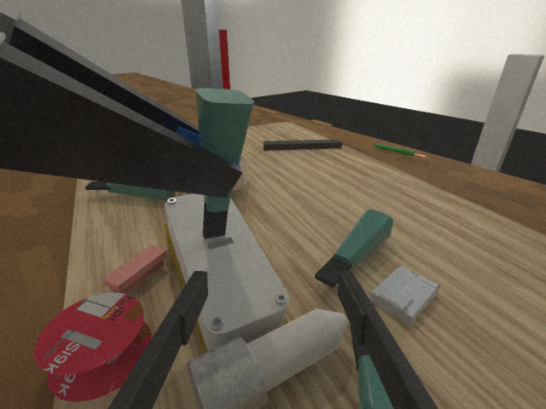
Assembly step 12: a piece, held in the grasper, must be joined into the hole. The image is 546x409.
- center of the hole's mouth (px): (220, 243)
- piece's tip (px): (214, 235)
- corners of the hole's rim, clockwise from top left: (206, 243), (231, 236), (234, 242), (209, 249)
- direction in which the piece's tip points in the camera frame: [-0.16, 0.83, 0.54]
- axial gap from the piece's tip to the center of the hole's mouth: 1.0 mm
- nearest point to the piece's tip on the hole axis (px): (220, 242)
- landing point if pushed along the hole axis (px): (214, 236)
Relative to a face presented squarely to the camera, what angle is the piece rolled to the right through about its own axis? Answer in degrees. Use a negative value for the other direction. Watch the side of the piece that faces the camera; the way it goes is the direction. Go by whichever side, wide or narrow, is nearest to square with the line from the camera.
20
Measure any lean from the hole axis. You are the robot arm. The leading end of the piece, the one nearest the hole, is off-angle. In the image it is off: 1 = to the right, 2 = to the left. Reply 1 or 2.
2
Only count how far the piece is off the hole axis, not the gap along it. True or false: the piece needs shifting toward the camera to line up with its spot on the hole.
True
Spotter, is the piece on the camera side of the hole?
No
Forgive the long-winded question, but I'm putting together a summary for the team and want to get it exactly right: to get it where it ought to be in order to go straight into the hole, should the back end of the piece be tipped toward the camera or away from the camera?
Toward
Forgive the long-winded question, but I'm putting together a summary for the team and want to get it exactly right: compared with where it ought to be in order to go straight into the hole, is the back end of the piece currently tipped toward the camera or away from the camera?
Away
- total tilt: 8°
